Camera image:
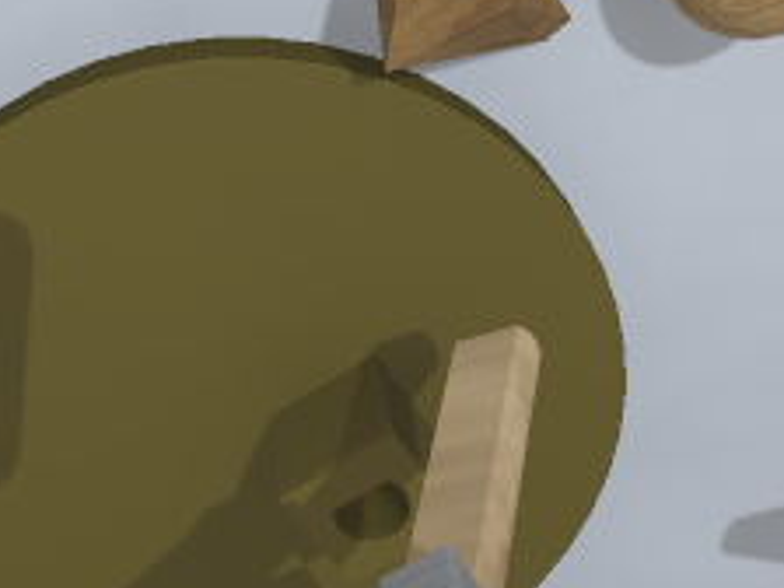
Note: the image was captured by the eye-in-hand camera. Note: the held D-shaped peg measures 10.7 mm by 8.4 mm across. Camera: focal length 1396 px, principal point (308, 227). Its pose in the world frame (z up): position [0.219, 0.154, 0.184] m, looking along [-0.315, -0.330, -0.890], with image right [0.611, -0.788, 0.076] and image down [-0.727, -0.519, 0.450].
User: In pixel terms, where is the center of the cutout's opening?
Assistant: (371, 510)
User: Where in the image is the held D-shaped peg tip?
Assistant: (497, 351)
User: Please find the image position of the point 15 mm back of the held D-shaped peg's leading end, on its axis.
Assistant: (480, 439)
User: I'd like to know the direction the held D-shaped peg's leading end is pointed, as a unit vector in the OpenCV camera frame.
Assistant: [0.23, -0.63, 0.74]
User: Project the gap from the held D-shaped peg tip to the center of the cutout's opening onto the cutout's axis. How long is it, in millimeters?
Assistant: 8.0 mm
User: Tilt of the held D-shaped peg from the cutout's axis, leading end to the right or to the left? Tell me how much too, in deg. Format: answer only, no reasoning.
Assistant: 20.6° right
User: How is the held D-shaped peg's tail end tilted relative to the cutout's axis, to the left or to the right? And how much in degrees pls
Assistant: 20.6° left
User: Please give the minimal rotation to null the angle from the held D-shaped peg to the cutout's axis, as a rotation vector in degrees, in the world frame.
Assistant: [6, 21, 0]
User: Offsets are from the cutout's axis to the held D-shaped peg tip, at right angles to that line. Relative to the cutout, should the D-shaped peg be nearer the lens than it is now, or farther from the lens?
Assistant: Farther
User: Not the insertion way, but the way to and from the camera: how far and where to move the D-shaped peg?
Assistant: 25.8 mm farther from the camera
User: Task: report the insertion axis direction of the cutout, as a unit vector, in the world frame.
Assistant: [0.00, 0.00, -1.00]
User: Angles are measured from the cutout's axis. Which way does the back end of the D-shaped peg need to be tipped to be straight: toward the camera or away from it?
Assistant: The back end needs to be tipped toward the camera.
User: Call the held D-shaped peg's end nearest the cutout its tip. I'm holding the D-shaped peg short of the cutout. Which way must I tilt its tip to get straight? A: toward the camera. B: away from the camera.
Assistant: B
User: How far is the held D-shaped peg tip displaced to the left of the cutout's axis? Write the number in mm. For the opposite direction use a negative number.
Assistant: -21.4
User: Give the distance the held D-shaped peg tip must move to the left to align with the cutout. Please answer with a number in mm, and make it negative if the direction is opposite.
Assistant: +21.4
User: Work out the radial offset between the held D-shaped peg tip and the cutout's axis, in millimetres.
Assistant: 33.5
